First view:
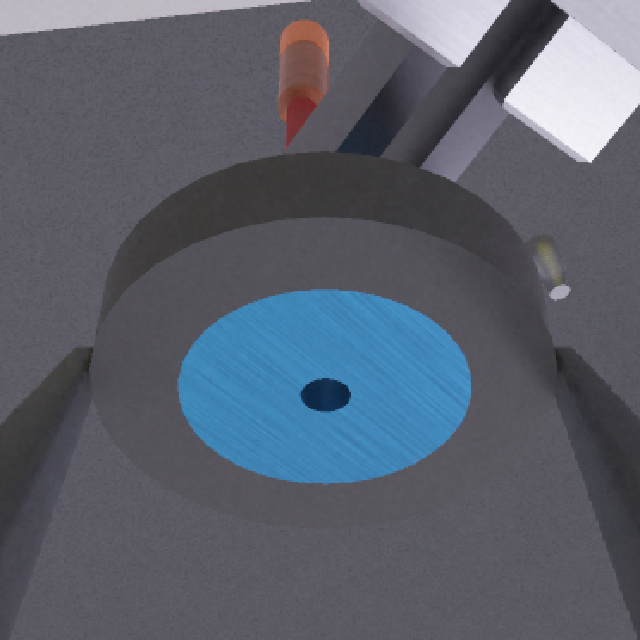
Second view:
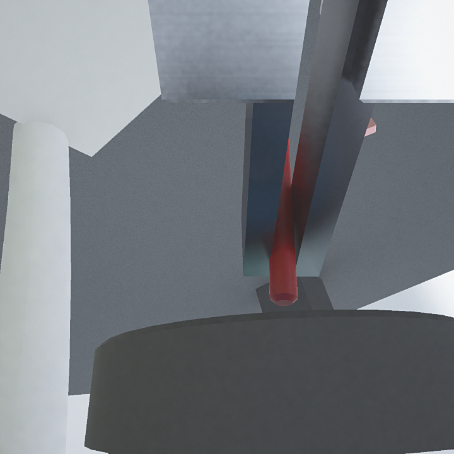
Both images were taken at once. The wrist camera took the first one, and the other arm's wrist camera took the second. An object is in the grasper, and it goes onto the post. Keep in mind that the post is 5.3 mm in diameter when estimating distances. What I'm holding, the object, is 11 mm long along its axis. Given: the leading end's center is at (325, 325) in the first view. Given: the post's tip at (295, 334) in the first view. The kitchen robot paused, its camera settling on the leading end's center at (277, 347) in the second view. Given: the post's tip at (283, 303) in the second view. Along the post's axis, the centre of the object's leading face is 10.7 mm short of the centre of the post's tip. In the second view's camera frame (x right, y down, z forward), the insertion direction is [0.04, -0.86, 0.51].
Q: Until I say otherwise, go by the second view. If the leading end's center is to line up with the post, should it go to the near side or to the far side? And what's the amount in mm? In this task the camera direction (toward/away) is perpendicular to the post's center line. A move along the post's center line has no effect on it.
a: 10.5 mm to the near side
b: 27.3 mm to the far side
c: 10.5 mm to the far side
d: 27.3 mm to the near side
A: c
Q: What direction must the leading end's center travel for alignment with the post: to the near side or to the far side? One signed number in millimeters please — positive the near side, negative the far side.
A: -10.5
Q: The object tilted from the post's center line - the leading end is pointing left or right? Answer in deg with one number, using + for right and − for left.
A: -4
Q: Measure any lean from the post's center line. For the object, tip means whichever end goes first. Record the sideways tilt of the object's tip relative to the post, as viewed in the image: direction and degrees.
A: Left, 4°
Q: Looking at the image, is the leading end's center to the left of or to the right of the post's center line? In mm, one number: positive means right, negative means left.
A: -1.3
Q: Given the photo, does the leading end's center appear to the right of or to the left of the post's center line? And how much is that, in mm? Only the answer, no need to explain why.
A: 1.3 mm left
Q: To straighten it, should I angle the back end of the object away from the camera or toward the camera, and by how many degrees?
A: Toward the camera, 6 degrees
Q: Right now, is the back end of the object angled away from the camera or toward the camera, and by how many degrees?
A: Away from the camera, 6 degrees
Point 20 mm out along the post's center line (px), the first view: (292, 439)
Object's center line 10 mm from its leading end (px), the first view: (325, 387)
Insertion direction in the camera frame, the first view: [-0.03, -0.64, 0.77]
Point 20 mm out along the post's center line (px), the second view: (288, 422)
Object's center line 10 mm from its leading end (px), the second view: (283, 421)
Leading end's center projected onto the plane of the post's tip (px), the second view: (275, 281)
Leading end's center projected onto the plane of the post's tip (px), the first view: (325, 273)
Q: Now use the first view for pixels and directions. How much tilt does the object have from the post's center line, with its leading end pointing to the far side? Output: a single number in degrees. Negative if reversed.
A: -7
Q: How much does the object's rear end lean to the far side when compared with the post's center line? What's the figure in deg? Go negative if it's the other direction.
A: +7
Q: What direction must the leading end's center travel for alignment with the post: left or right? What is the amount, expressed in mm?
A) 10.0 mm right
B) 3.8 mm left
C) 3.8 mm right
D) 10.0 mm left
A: B
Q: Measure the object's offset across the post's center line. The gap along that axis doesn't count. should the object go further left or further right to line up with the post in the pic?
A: further left
